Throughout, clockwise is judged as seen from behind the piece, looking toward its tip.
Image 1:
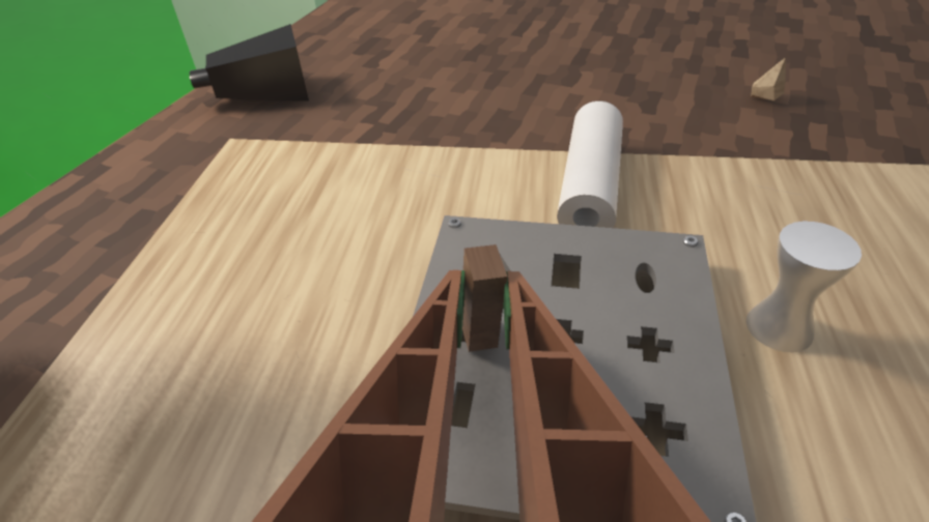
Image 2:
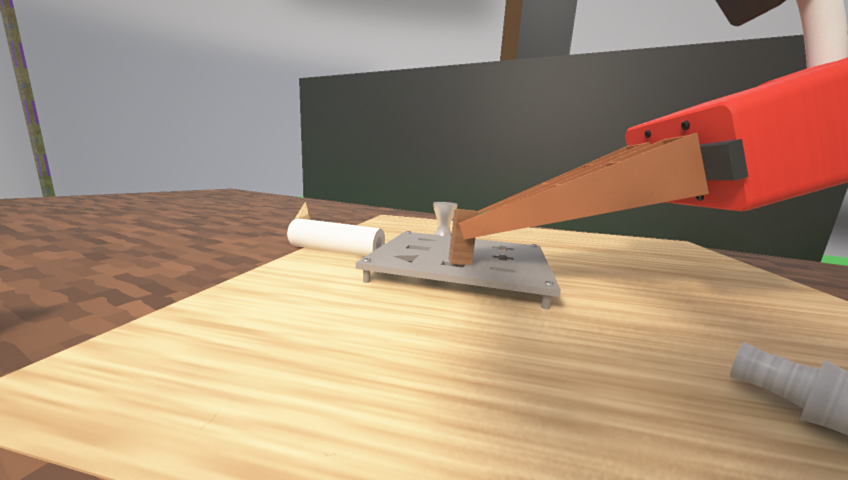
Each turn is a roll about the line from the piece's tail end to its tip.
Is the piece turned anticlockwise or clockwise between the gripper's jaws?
anticlockwise
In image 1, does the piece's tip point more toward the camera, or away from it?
away
